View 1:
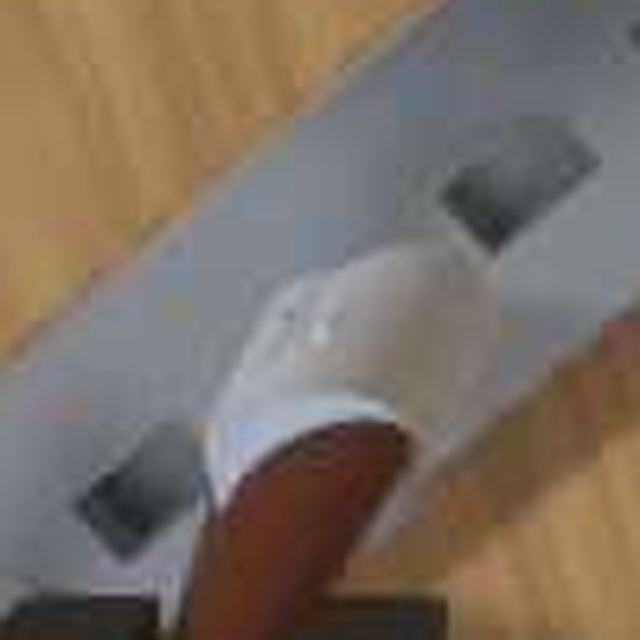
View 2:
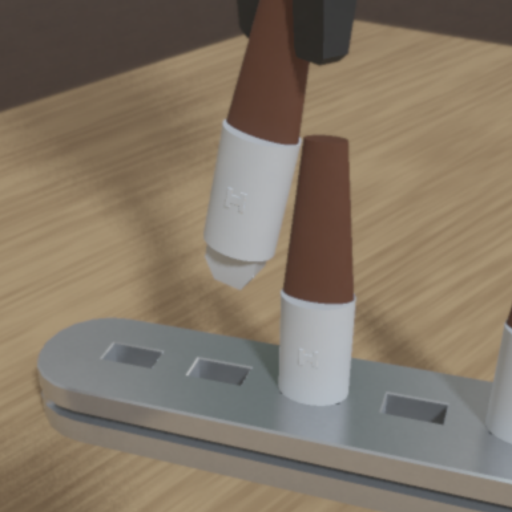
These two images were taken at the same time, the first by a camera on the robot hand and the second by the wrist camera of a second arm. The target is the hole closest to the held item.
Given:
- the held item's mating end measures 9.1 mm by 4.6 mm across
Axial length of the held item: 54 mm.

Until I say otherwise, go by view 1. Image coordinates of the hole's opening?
(519, 182)
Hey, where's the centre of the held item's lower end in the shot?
(431, 273)
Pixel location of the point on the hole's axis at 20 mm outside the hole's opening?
(498, 263)
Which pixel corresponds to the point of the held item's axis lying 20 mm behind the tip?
(351, 420)
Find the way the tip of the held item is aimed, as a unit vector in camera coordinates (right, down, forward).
[0.13, -0.32, 0.94]
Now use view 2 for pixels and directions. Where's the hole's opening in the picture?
(219, 371)
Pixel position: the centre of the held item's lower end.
(230, 281)
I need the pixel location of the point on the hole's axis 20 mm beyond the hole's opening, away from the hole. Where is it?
(216, 277)
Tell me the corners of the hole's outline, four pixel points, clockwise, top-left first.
(198, 357), (250, 367), (240, 385), (187, 374)
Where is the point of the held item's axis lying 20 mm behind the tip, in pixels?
(253, 173)
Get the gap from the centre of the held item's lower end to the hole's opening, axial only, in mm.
21.1
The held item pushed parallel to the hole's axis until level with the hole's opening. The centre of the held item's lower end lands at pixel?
(232, 381)
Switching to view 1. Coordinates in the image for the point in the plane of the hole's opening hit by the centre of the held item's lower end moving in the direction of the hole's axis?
(460, 186)
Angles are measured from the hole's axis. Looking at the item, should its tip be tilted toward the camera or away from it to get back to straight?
away
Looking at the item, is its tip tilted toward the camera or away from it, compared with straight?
toward
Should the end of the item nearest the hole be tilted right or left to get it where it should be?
left
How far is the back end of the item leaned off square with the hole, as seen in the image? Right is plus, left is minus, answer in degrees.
-5°
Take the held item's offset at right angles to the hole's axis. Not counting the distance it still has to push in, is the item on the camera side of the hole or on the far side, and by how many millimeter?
On the far side, 1.5 mm.
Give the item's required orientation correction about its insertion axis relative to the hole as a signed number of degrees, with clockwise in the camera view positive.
-9°
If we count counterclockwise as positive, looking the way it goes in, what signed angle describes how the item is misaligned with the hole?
-9°
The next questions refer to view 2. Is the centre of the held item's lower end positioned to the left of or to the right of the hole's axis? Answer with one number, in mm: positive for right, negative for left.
2.4
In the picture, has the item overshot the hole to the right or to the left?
It has overshot to the right.
